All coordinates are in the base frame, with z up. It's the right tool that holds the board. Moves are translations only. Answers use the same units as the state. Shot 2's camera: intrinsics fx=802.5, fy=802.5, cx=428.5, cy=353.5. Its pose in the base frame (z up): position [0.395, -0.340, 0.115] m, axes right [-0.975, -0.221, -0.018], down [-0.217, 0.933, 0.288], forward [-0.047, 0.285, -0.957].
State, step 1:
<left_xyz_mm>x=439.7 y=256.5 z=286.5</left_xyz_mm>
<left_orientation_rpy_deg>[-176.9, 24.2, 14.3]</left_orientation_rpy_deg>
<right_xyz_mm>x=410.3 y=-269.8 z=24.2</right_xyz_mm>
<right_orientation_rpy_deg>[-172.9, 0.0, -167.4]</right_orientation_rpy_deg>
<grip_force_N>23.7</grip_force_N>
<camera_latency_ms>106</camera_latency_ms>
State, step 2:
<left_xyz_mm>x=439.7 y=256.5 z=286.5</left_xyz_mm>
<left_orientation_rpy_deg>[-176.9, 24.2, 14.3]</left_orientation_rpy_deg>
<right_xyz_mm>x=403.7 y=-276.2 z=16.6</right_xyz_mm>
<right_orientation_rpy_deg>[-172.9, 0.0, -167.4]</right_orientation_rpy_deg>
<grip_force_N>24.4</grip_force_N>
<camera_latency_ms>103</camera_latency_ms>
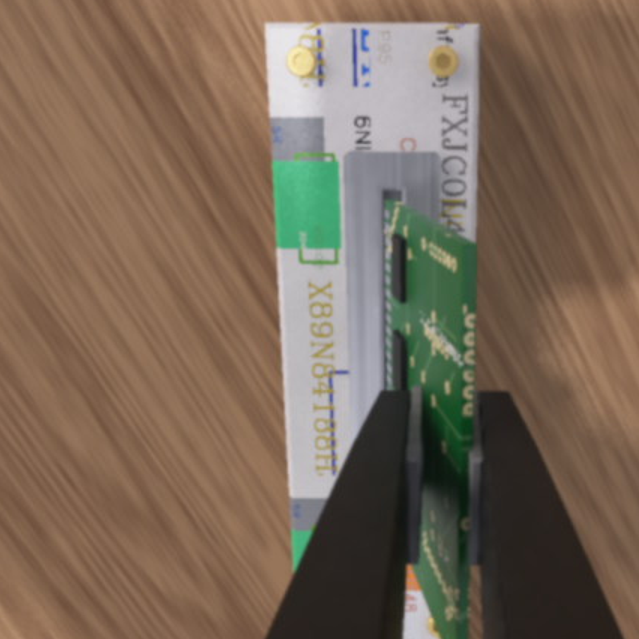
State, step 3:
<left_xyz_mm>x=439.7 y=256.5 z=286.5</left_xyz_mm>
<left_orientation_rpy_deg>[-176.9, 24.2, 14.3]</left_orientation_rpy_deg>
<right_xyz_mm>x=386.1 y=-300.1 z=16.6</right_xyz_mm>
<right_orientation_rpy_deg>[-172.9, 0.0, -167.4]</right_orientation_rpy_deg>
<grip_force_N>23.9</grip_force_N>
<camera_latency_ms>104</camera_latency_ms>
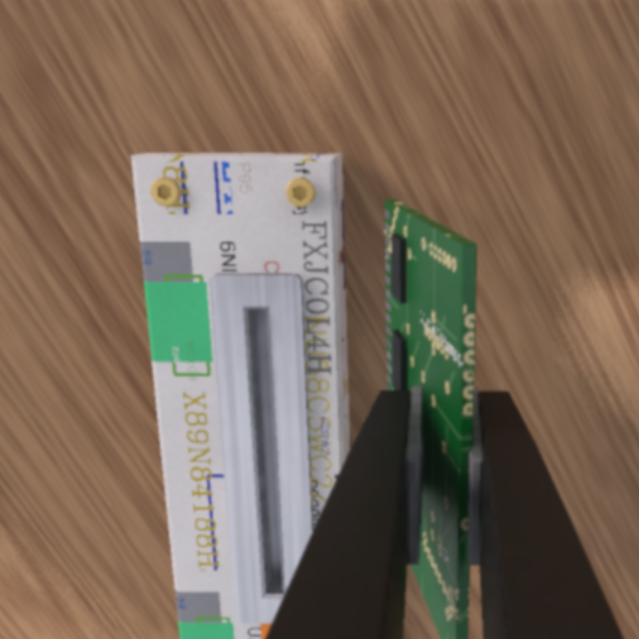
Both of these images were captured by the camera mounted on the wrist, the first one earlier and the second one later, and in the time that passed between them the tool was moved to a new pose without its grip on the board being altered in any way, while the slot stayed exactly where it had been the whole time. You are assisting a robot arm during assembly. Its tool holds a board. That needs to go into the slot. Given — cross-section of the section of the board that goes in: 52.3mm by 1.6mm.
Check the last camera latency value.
104 ms
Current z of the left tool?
286.5 mm
